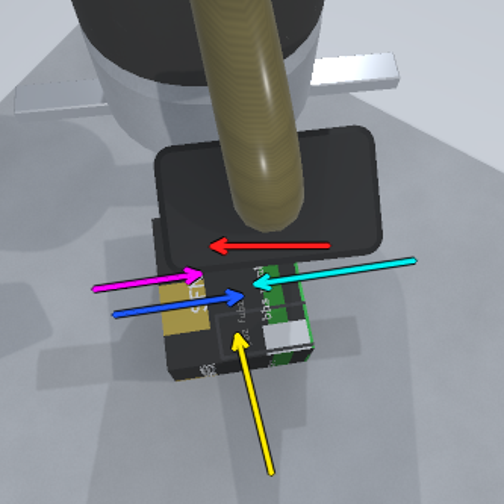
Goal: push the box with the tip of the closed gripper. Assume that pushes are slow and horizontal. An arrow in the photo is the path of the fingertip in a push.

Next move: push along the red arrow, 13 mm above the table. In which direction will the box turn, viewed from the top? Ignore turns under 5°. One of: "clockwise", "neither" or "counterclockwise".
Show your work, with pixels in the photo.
The push goes from [328, 245] to [212, 246].
In the photo, it goes mostly left.
The center of mass is at [230, 290].
The push's line passes above the center of mass.
Pushing left, above the center of mass, turns it counterclockwise.
Answer: counterclockwise
